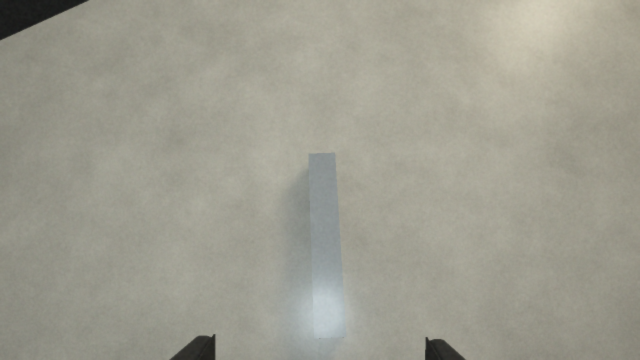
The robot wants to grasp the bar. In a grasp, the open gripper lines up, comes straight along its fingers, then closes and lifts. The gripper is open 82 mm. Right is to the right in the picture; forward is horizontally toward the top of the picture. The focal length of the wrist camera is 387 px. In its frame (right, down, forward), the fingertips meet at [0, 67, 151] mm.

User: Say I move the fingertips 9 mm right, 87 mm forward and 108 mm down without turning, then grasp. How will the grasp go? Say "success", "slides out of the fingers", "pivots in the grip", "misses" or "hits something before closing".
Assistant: success
